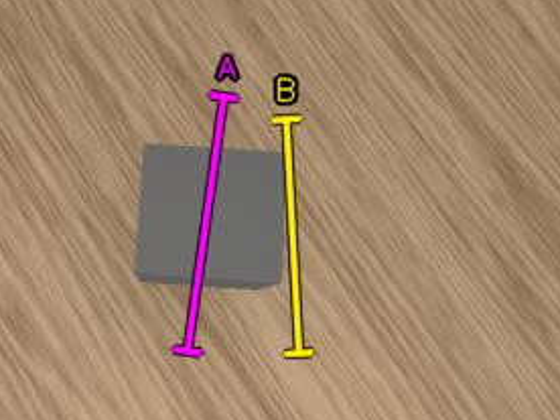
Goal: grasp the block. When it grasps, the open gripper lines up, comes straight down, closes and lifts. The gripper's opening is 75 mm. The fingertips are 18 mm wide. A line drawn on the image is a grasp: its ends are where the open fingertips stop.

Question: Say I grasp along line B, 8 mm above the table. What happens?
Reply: A finger catches its edge, and pushes it aside.
